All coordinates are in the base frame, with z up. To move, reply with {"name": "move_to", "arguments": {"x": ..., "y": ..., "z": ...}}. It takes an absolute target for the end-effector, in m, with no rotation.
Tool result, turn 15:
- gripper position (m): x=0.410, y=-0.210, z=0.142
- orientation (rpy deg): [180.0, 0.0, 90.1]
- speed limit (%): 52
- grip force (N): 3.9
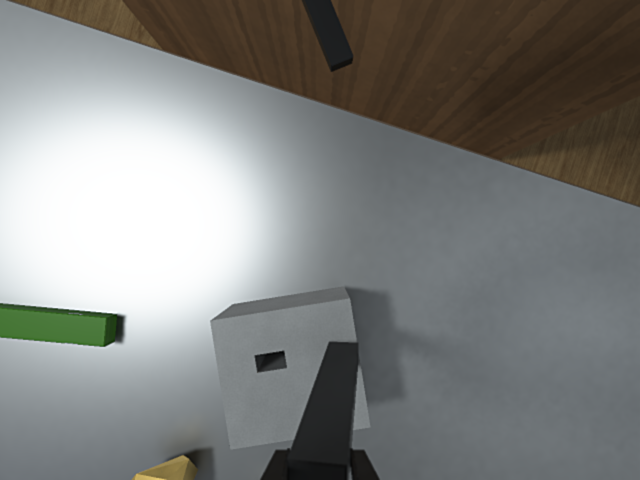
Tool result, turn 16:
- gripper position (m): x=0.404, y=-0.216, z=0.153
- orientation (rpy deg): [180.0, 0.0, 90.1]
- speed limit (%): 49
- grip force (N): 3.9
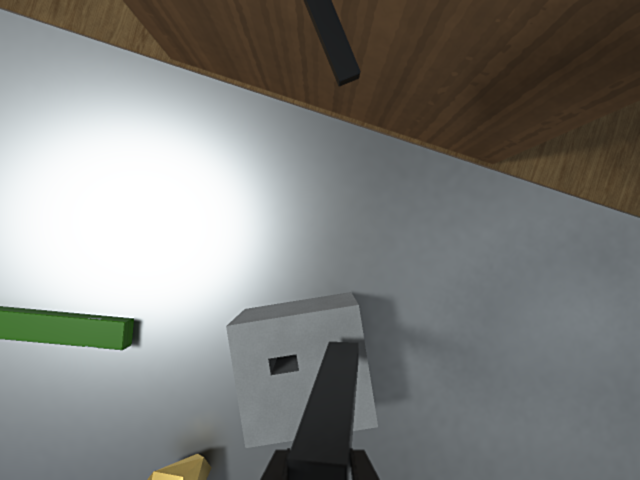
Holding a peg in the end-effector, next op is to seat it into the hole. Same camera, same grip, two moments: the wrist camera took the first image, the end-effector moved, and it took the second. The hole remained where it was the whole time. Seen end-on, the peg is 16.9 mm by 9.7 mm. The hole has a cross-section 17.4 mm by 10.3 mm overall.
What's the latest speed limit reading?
49%

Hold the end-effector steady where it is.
{"name": "move_to", "arguments": {"x": 0.404, "y": -0.216, "z": 0.153}}
